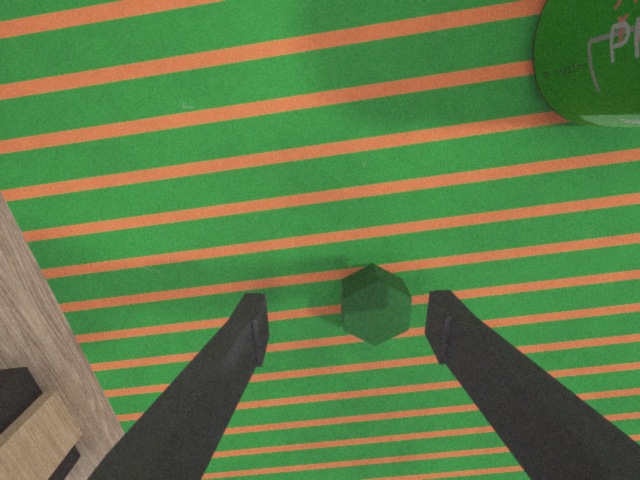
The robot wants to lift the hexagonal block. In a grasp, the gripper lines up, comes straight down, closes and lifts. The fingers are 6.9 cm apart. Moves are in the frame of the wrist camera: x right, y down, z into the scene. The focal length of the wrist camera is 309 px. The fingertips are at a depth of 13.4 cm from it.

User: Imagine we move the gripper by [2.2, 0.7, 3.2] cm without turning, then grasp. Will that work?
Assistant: Yes

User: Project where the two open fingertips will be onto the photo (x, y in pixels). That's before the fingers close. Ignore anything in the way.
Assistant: [318, 312] and [446, 310]

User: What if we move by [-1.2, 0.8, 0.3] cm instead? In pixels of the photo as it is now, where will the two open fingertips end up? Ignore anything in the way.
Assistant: [242, 330] and [396, 328]

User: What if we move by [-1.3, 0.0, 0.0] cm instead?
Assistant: [239, 314] and [397, 312]
